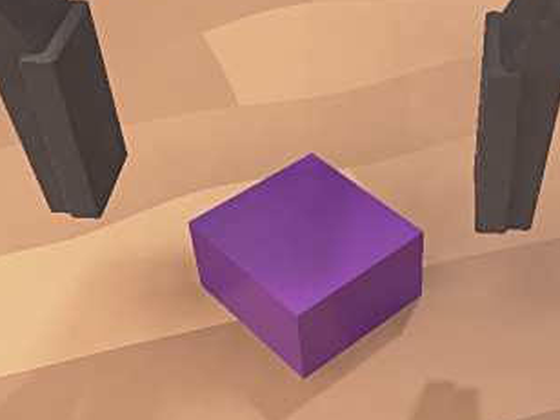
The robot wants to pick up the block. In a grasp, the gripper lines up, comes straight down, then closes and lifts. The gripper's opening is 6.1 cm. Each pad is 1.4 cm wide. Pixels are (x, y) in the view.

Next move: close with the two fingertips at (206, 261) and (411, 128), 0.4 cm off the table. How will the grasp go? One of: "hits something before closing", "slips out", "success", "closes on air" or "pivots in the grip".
hits something before closing
